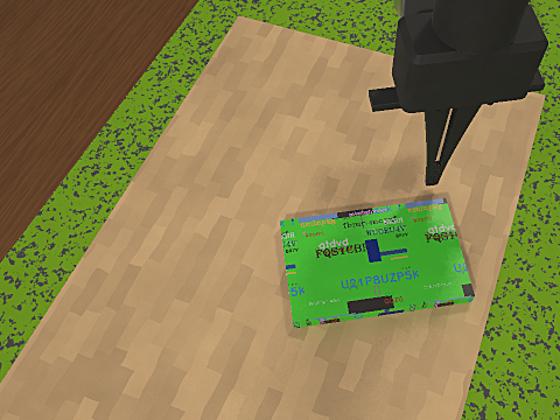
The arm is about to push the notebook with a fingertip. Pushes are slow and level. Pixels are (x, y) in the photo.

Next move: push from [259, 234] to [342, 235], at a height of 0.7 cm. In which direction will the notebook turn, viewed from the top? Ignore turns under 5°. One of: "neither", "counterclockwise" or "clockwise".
clockwise
